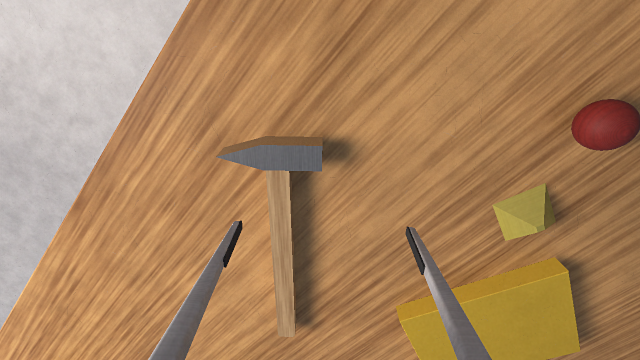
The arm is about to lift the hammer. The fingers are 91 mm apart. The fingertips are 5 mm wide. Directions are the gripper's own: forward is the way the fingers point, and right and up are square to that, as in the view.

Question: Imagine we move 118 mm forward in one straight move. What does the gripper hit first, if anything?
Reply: The hammer
